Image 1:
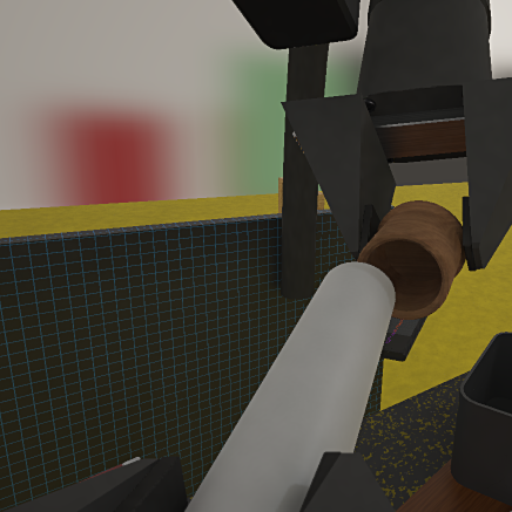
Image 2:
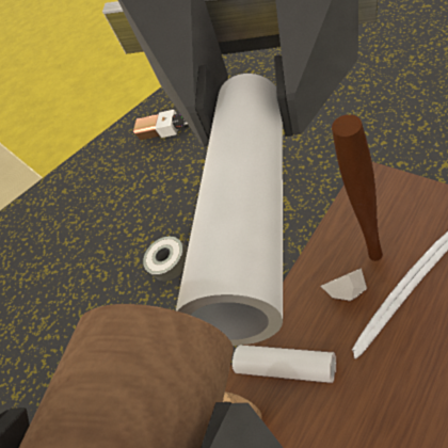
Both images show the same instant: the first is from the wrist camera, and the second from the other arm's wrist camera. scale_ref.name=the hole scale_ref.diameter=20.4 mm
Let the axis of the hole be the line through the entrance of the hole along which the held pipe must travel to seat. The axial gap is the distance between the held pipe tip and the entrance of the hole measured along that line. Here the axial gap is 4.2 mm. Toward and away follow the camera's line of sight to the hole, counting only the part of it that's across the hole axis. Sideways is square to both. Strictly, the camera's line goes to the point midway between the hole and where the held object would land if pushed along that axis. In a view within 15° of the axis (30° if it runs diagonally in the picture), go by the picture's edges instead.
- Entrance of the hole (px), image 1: (402, 278)
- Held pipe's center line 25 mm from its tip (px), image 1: (330, 361)
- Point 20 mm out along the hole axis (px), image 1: (376, 321)
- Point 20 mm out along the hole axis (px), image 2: (191, 238)

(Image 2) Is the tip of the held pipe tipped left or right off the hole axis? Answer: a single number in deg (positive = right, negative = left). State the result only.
6

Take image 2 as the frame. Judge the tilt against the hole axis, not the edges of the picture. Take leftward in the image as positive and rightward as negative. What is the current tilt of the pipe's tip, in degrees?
-6°
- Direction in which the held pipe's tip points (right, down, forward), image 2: [0.06, 0.71, -0.71]
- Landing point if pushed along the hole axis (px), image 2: (224, 346)
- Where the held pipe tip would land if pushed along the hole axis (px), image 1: (364, 287)
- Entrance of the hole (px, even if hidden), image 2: (159, 337)
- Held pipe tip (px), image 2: (229, 322)
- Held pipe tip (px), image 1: (358, 295)

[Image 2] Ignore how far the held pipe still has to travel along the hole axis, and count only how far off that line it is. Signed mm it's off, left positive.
-10.8 mm
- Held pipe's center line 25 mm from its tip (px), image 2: (239, 216)

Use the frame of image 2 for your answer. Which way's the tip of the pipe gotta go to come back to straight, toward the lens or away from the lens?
Away

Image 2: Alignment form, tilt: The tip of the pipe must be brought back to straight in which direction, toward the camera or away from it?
The tip must be brought back 5° away from the camera.

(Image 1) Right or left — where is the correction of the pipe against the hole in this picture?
Right
